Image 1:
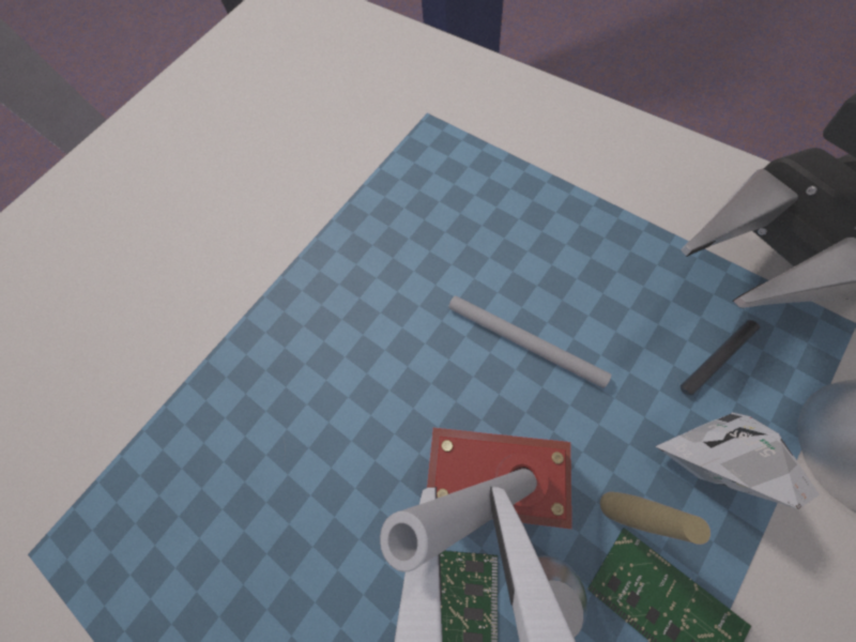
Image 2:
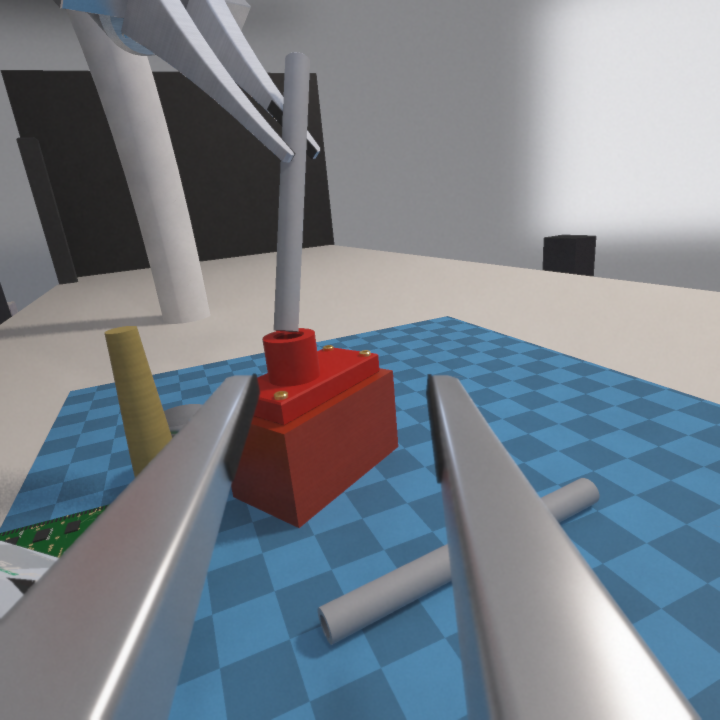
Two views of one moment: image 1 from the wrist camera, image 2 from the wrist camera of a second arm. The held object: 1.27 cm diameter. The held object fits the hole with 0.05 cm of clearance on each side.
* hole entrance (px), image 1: (523, 479)
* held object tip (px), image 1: (524, 481)
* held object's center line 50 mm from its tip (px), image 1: (501, 493)
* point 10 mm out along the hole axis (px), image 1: (525, 480)
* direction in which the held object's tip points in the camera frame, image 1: [0.42, 0.26, 0.87]
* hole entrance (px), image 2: (288, 335)
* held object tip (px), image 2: (286, 330)
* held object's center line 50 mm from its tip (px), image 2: (290, 233)
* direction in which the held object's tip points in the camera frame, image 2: [-0.04, 1.00, 0.00]
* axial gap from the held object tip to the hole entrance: 2.3 mm
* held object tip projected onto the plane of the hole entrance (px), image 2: (286, 335)
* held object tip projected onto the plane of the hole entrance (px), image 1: (524, 481)

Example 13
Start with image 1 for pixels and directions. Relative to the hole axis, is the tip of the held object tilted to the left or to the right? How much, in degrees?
right, 20°

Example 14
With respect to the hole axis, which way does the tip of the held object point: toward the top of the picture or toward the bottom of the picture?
up

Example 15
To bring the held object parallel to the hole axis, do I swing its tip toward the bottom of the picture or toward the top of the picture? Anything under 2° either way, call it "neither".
down

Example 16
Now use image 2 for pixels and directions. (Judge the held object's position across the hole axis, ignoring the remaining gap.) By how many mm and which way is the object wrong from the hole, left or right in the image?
1.1 mm left

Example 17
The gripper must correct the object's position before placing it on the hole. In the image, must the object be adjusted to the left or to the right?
To the right
